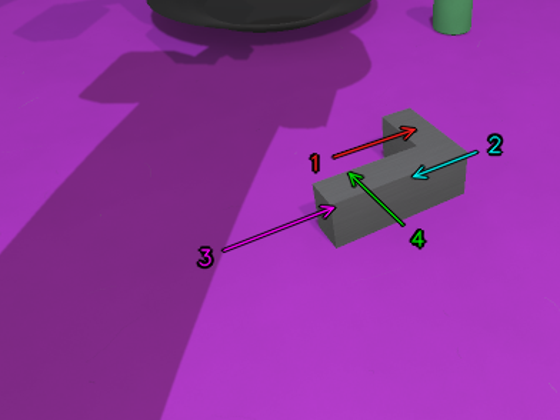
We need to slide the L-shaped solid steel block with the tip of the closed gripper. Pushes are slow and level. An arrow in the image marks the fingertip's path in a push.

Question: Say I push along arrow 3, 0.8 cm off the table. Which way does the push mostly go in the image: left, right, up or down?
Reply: right

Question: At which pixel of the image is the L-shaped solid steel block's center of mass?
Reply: [400, 174]

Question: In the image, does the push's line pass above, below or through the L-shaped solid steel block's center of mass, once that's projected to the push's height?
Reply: Through it

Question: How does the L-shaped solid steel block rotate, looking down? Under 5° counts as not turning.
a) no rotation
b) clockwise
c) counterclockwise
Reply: a
